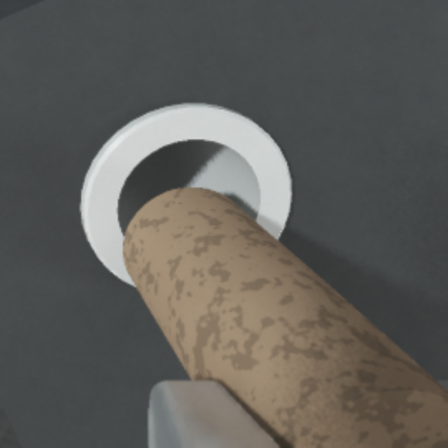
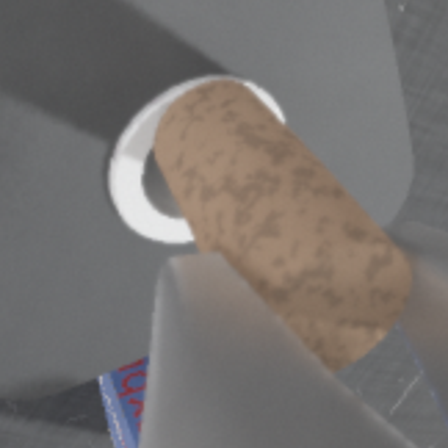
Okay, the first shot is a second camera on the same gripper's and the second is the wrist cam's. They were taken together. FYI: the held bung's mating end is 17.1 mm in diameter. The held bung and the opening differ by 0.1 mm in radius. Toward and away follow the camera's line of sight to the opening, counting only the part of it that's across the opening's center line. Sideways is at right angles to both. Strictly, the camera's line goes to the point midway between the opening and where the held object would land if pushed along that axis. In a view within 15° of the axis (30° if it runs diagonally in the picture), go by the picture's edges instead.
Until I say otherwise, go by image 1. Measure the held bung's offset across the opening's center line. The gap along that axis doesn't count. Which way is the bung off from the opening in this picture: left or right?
left

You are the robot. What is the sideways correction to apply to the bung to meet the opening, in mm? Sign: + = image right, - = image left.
+3.4 mm

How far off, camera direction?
4.1 mm too far from the camera.

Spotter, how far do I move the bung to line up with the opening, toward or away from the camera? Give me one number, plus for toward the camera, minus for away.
+4.1 mm
